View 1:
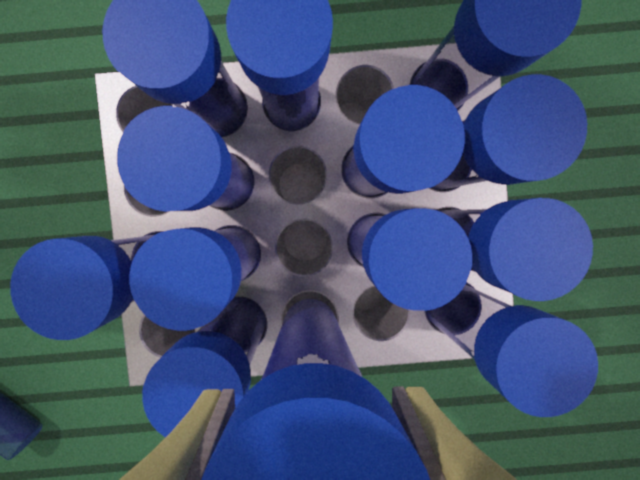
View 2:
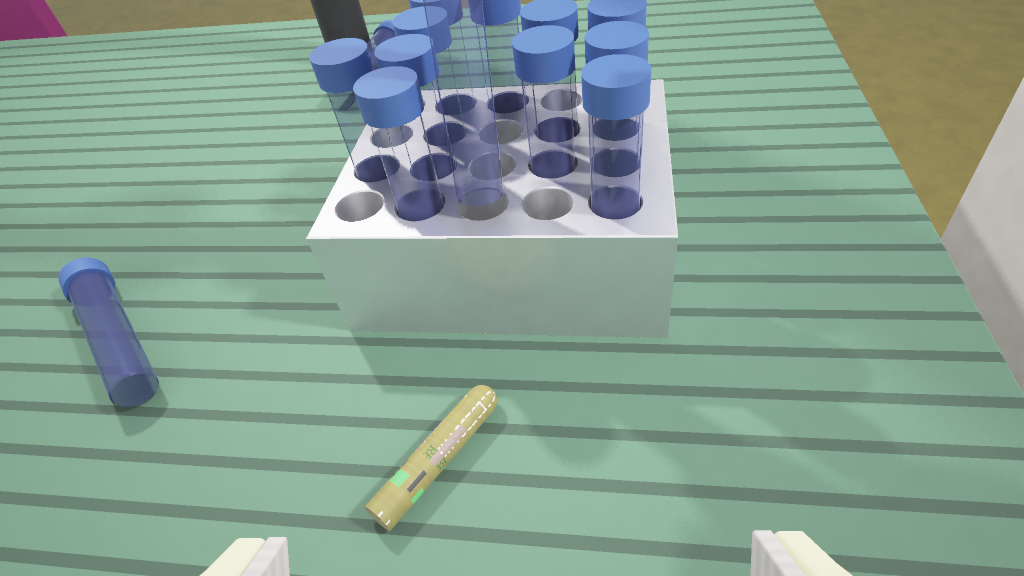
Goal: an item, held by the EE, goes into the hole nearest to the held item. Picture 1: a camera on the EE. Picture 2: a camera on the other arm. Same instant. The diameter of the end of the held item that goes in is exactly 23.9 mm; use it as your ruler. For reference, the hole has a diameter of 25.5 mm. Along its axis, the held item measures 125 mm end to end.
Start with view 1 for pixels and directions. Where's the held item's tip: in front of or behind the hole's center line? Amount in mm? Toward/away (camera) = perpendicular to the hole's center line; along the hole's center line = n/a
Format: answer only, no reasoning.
Behind, 1 mm
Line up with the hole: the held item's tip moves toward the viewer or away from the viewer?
Toward
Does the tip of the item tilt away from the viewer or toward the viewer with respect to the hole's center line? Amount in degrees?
Away, 6.4°
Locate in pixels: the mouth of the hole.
(310, 318)
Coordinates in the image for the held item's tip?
(310, 325)
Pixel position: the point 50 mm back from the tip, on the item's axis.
(310, 354)
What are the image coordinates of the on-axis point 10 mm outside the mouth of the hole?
(310, 325)
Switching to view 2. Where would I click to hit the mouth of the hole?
(482, 203)
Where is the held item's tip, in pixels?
(480, 194)
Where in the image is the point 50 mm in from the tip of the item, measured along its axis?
(466, 99)
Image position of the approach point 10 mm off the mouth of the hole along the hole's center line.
(479, 187)
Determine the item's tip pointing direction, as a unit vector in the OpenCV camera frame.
[0.09, 0.77, 0.63]
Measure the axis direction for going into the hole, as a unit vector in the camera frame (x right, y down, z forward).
[0.12, 0.69, 0.71]
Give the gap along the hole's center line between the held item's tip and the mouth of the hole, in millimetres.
7 mm
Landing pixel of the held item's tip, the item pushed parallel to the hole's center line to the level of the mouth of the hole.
(482, 204)
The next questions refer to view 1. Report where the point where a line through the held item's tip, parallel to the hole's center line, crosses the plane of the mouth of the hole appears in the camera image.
(310, 321)
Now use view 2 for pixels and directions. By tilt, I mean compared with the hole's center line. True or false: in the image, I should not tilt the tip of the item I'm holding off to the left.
True
